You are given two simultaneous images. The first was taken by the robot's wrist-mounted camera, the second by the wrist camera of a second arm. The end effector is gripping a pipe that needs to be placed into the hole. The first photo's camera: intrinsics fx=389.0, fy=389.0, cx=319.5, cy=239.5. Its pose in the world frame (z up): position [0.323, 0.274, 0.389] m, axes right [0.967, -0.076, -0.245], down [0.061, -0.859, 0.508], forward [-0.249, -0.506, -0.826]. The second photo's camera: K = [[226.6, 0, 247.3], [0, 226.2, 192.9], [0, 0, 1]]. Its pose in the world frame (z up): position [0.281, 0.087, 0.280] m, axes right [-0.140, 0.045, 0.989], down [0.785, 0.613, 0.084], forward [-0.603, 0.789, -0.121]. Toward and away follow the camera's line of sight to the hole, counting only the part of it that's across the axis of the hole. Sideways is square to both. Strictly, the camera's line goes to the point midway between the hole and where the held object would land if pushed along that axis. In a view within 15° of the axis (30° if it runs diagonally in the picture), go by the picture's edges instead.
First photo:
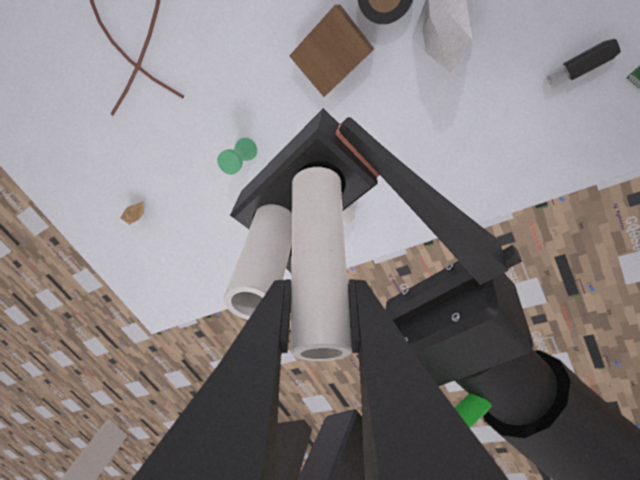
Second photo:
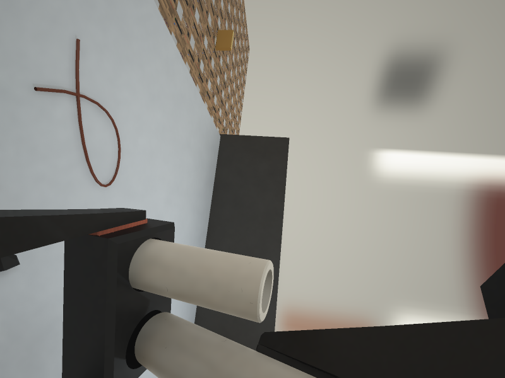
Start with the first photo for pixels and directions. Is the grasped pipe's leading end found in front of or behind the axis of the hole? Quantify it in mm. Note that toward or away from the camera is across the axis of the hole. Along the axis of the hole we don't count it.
In front, 2 mm

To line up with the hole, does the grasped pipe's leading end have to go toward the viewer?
No

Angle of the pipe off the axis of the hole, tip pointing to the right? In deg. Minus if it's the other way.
-10

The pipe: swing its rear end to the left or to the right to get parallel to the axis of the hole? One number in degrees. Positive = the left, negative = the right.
10

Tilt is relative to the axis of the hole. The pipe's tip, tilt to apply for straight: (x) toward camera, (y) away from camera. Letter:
y

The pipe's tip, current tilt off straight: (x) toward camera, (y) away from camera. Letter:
x
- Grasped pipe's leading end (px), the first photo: [316, 183]
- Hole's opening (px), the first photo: [320, 183]
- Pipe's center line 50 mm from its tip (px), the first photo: [319, 286]
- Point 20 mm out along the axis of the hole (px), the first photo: [315, 208]
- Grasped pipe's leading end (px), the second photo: [158, 338]
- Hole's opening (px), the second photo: [147, 337]
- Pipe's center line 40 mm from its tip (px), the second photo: [221, 375]
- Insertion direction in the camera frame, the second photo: [-0.94, -0.08, 0.32]
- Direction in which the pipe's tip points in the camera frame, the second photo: [-0.79, 0.06, 0.61]
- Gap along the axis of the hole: 4 mm
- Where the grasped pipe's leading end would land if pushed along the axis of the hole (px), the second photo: [151, 335]
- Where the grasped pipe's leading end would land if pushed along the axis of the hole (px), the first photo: [317, 178]
